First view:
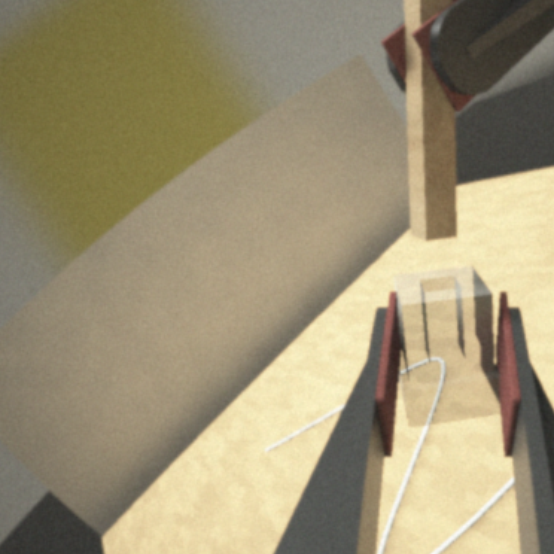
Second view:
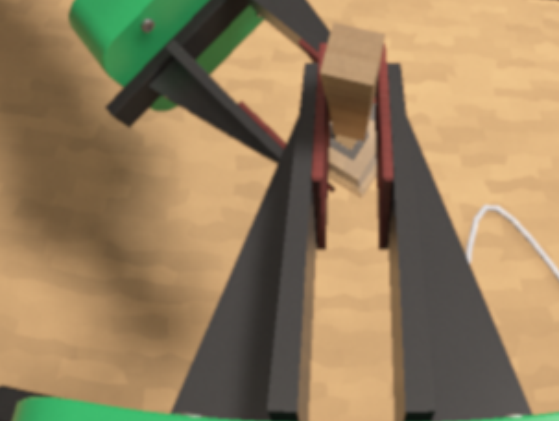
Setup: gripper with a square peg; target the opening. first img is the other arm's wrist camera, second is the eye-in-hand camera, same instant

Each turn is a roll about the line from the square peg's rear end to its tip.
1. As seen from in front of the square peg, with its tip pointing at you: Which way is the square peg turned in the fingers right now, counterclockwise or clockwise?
Counterclockwise

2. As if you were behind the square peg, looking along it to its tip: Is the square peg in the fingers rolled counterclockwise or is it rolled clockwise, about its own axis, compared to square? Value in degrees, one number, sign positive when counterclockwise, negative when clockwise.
-13
